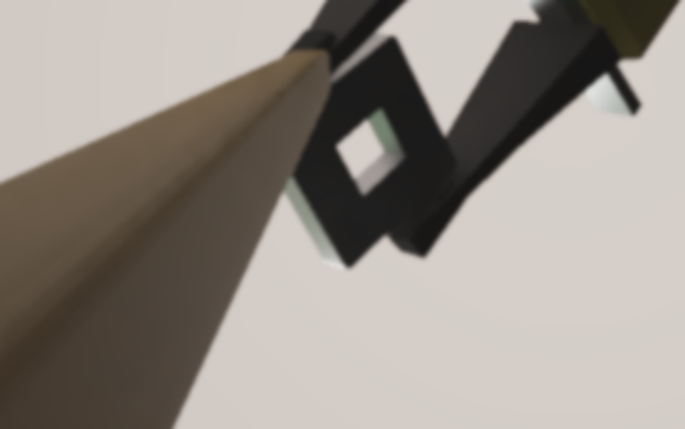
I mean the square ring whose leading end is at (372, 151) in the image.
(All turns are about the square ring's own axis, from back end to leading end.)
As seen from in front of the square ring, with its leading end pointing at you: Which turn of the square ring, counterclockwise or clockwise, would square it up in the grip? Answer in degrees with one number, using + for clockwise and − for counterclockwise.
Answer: -12
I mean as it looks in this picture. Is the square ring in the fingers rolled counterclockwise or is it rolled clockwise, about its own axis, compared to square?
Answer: clockwise
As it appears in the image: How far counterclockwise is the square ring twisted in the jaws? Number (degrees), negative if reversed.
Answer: -12
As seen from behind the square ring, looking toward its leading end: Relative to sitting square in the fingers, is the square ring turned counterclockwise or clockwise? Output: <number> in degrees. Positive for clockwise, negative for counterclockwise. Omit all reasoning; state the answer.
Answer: -12
